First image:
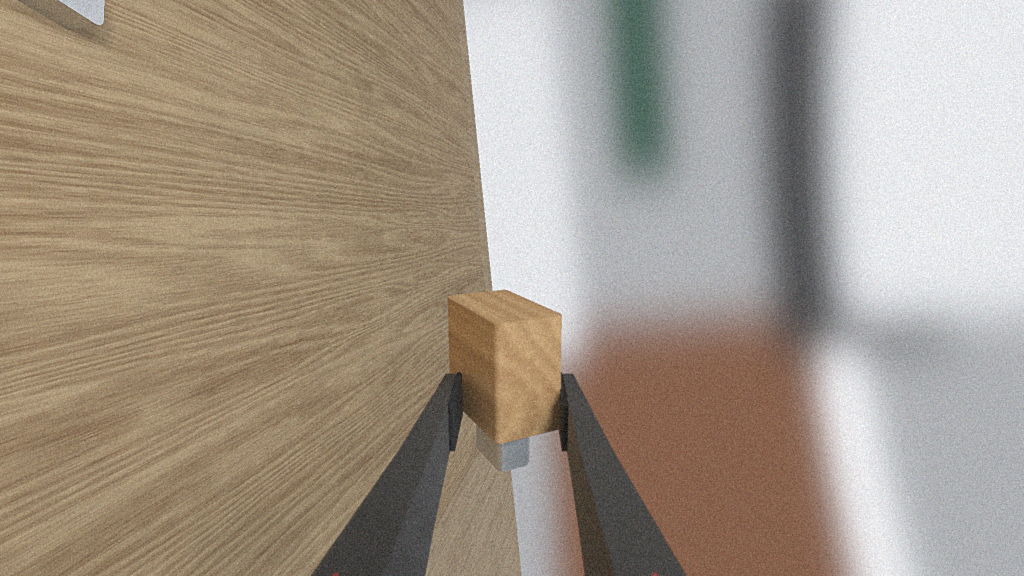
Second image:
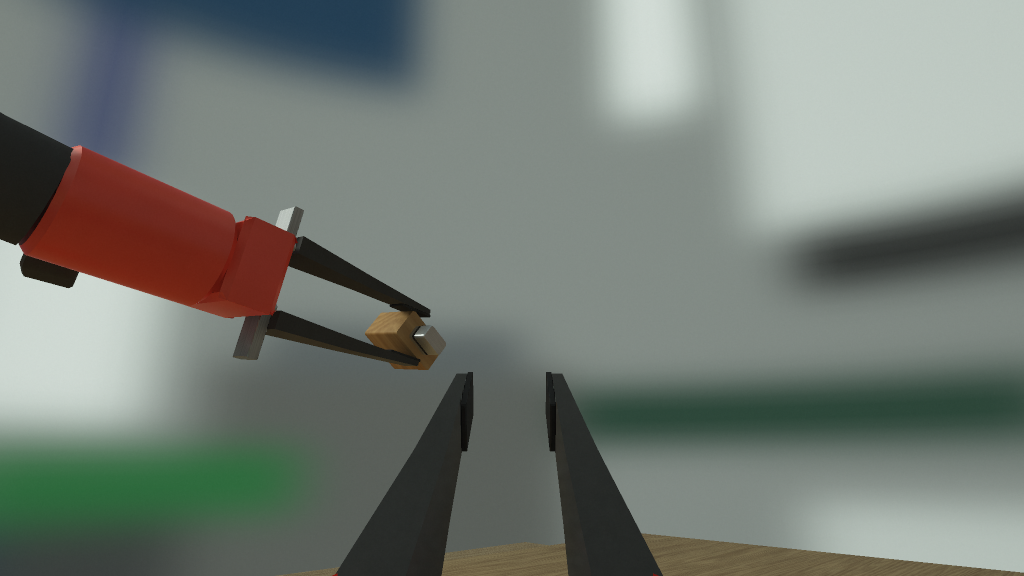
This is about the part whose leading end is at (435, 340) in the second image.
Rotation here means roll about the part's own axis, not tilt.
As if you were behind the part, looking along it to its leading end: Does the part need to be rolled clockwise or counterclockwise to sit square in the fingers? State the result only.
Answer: Clockwise
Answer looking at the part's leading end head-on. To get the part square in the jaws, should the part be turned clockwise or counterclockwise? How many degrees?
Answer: 27° counterclockwise
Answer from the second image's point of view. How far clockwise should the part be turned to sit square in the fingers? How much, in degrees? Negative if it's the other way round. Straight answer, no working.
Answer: -27
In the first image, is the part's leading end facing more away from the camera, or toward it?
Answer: Away
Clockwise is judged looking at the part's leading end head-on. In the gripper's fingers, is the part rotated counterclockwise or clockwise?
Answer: Clockwise
